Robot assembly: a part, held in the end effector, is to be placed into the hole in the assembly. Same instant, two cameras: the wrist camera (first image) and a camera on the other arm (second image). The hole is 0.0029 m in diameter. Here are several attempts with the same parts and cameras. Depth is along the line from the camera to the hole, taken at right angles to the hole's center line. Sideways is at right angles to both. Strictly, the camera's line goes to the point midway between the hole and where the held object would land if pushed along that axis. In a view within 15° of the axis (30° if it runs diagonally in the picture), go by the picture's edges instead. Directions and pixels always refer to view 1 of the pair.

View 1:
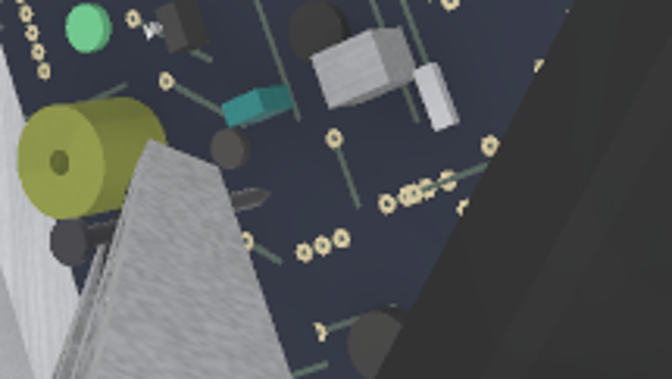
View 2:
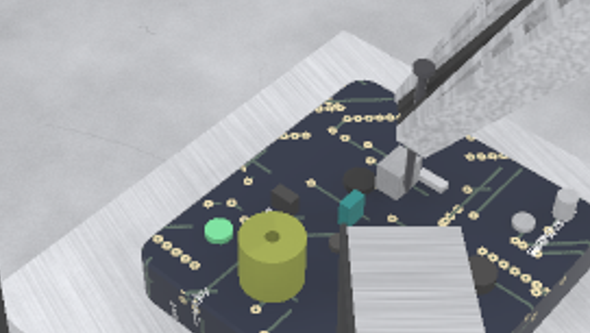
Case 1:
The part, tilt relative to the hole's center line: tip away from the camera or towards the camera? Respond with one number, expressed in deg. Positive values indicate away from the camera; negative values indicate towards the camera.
0
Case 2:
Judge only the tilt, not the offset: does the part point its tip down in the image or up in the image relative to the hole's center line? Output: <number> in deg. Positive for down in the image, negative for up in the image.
0
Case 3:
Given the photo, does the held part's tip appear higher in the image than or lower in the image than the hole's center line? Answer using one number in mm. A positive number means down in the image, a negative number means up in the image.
7.7
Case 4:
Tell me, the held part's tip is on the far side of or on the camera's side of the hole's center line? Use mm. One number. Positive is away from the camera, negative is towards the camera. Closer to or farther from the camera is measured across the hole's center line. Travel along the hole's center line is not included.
-27.4
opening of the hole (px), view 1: [59, 162]
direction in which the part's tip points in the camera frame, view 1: [0.55, 0.02, 0.83]
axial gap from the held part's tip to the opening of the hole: 0.3 mm

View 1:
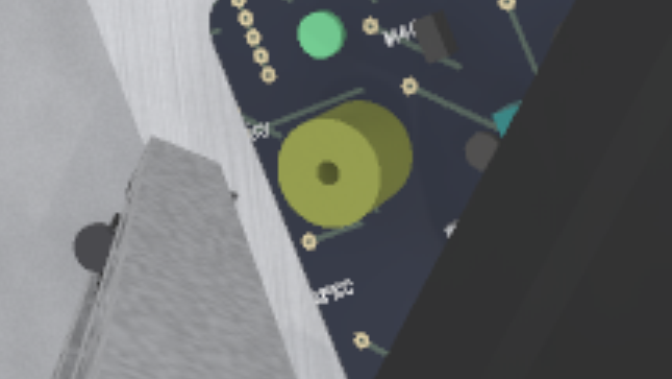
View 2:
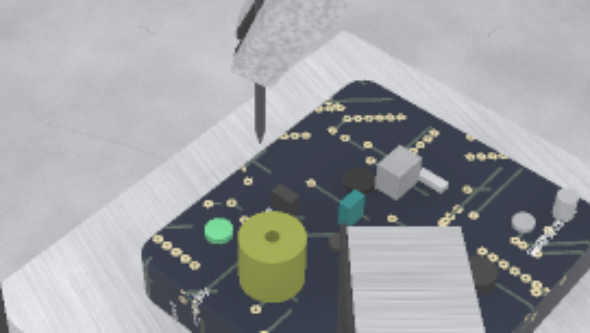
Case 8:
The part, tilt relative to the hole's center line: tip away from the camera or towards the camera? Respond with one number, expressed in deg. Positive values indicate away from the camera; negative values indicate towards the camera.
5
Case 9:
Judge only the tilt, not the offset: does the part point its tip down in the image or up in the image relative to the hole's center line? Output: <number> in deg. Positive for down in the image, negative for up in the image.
3
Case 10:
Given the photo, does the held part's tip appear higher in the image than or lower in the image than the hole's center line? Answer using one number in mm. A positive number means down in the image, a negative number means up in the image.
-2.9
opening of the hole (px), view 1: [328, 173]
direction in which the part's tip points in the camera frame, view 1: [0.37, 0.02, 0.93]
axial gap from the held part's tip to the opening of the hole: 22.8 mm
